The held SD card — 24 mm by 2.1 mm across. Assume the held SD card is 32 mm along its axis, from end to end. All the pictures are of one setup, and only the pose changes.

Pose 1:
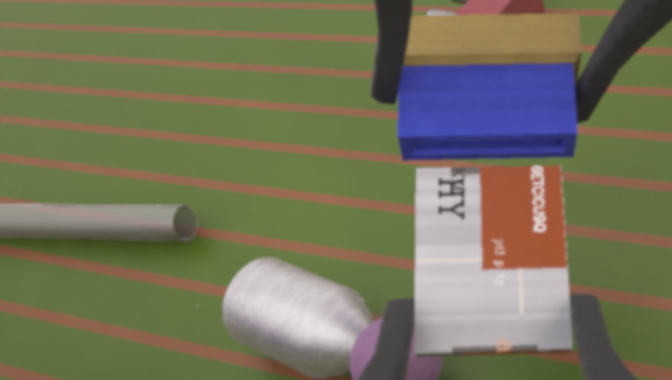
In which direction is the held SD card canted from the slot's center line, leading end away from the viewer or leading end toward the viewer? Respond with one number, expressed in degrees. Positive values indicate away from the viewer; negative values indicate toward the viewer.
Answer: 0.0

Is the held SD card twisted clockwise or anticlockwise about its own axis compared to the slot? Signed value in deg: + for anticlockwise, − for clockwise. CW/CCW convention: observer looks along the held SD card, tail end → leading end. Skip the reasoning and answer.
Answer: 0.0

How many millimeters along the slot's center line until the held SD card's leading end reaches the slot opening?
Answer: 4.2 mm

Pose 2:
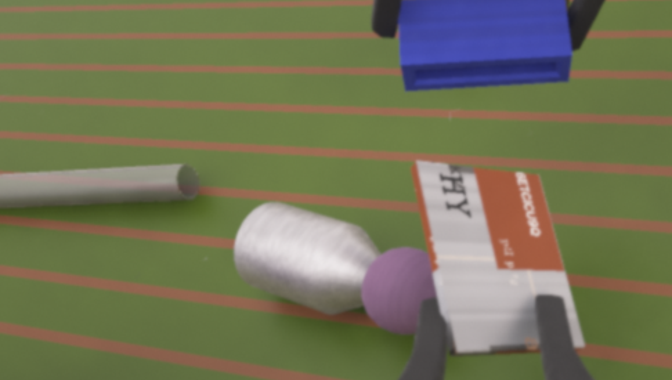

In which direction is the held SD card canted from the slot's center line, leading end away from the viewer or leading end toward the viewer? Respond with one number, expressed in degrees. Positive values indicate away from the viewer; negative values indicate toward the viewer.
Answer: -1.0

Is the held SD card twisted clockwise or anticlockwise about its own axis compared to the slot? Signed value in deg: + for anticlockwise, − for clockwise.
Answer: -31.9

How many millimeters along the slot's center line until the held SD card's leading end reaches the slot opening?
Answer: 19.9 mm
